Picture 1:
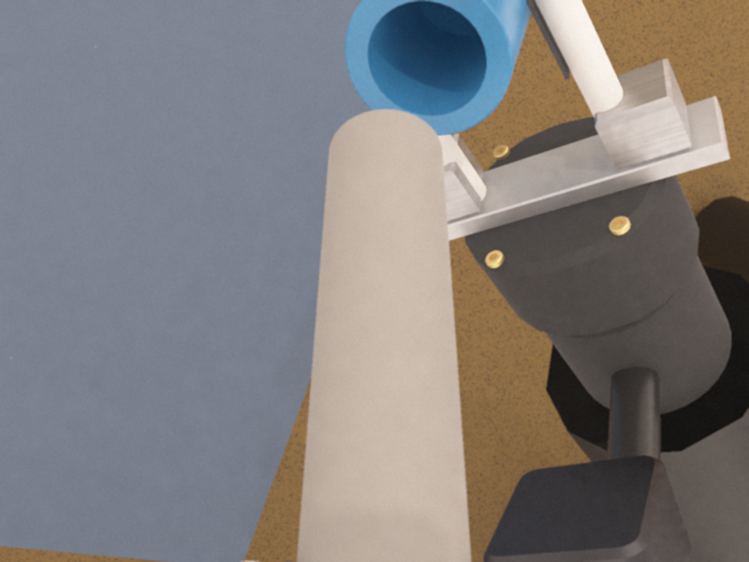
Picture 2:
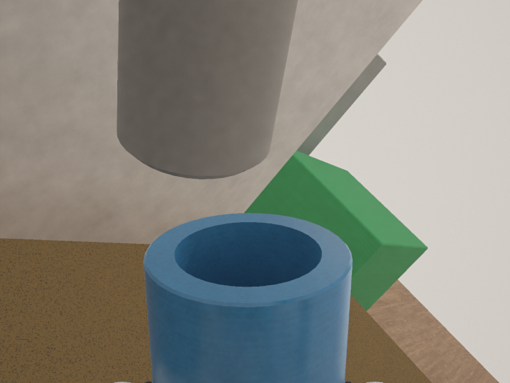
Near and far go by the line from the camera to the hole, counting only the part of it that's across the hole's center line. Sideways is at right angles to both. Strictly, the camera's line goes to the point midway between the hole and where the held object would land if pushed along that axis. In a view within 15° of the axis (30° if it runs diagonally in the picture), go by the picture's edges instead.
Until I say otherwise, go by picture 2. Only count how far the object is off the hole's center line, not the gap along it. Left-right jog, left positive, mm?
-8.0 mm
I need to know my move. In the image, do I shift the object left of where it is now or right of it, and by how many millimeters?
Right of it, 8.0 mm
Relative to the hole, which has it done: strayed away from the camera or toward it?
toward
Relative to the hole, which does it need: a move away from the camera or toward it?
away
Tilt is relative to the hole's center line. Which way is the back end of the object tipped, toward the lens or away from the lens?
Toward the lens
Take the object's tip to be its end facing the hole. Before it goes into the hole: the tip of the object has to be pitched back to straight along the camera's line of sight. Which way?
Toward the lens
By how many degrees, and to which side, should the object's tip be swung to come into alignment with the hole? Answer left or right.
8 degrees, right
